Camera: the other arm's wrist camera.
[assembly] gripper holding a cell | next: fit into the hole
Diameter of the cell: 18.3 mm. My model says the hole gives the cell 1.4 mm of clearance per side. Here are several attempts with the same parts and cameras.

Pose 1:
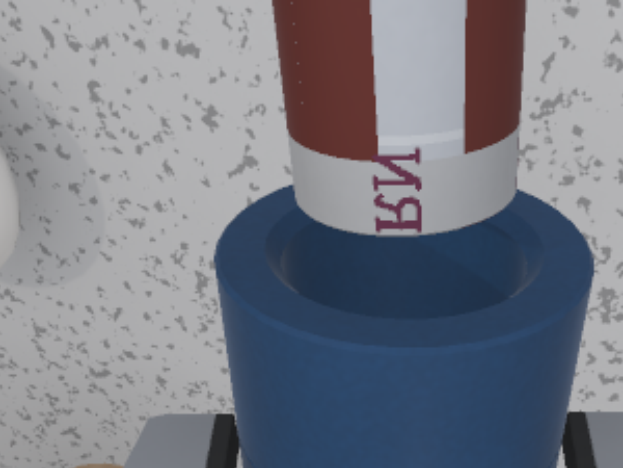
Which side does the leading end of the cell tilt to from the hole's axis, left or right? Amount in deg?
3° right

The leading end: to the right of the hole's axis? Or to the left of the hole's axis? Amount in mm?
0.0 mm

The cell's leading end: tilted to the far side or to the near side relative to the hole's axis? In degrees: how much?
2° to the near side

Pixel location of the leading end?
(405, 191)

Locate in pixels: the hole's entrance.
(404, 244)

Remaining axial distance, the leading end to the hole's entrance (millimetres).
4.1 mm

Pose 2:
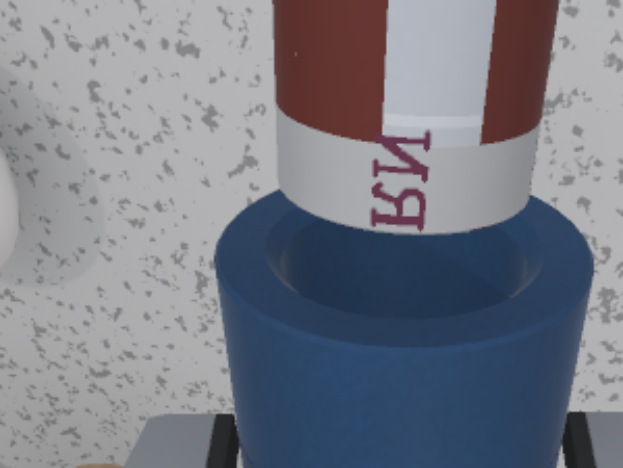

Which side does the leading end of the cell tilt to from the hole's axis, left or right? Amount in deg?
2° left

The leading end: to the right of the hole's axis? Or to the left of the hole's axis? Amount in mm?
0.2 mm left

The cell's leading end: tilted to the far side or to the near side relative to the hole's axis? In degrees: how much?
4° to the near side

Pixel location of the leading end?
(403, 188)

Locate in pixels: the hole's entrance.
(404, 244)

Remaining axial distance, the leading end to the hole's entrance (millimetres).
8.0 mm

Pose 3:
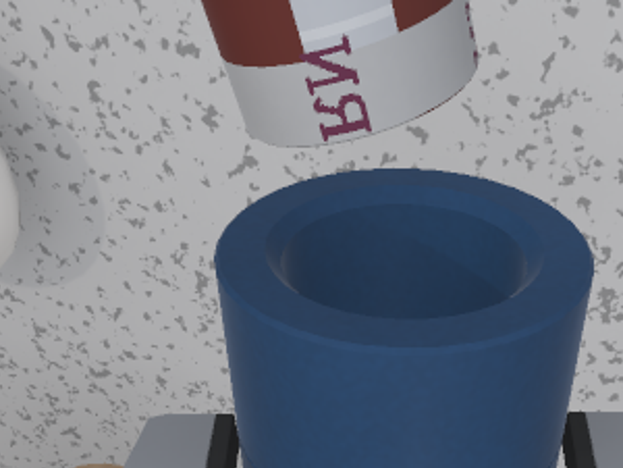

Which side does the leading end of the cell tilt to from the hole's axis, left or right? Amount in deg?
15° right

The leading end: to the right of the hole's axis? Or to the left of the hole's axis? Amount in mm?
3.6 mm left

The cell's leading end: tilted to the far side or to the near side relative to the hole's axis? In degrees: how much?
1° to the far side

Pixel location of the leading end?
(361, 94)

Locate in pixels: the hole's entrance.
(404, 244)

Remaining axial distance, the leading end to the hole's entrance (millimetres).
11.8 mm

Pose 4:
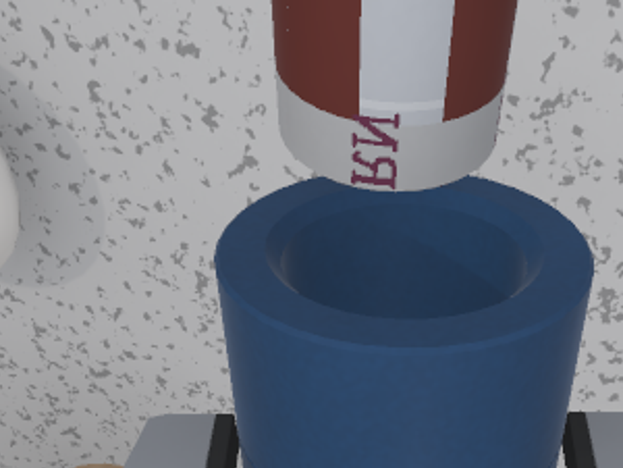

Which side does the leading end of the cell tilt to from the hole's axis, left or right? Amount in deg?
2° left

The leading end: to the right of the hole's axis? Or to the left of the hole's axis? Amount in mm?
1.6 mm left

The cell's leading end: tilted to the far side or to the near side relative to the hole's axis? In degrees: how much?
10° to the far side

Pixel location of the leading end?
(388, 129)

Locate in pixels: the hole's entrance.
(404, 244)

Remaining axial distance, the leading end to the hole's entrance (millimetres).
7.3 mm

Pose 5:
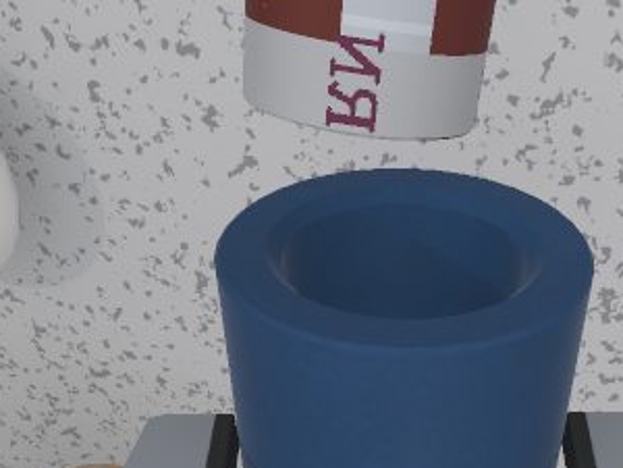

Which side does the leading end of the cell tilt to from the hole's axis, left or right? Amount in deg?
7° left

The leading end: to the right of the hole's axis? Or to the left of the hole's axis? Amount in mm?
3.8 mm left

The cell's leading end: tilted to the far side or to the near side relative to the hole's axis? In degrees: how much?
9° to the near side

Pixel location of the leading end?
(359, 112)

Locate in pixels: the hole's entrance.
(404, 244)

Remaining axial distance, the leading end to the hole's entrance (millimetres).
10.0 mm

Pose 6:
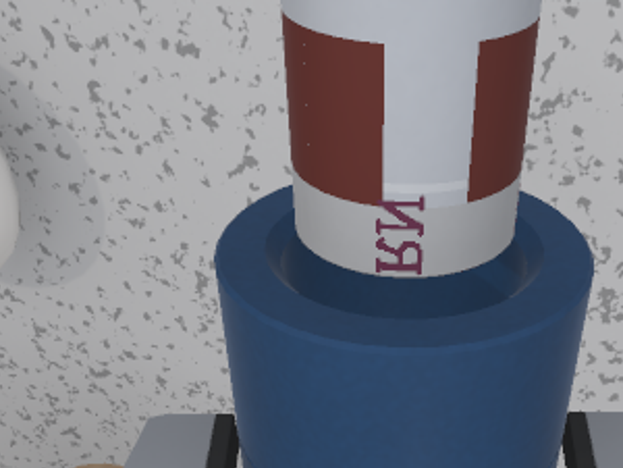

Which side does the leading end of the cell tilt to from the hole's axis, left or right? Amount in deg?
0°

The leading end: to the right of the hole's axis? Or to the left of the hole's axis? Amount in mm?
0.0 mm

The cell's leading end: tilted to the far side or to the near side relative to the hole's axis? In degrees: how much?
0°

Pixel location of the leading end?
(405, 226)

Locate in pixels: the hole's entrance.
(404, 244)

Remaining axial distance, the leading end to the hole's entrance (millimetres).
1.6 mm

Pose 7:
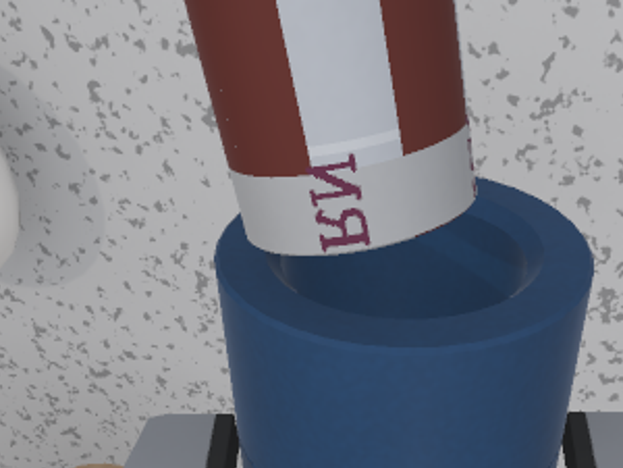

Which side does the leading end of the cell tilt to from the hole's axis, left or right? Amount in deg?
10° right

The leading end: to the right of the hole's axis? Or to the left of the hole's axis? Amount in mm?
3.6 mm left

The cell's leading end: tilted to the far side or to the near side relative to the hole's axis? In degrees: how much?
8° to the near side

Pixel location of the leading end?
(361, 214)

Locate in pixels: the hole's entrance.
(404, 244)

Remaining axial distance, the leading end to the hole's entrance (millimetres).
4.3 mm

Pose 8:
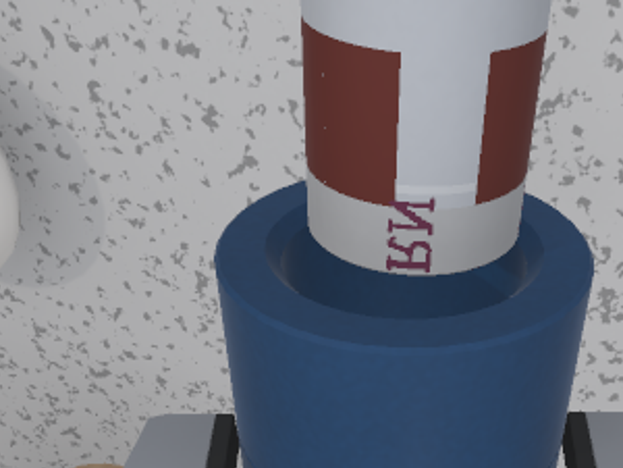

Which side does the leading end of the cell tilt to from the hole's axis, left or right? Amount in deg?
1° left

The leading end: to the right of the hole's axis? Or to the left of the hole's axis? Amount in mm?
0.7 mm right

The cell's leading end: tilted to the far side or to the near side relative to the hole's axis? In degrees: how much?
0°

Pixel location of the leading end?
(413, 225)

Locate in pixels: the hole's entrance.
(404, 244)

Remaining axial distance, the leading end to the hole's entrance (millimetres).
0.3 mm
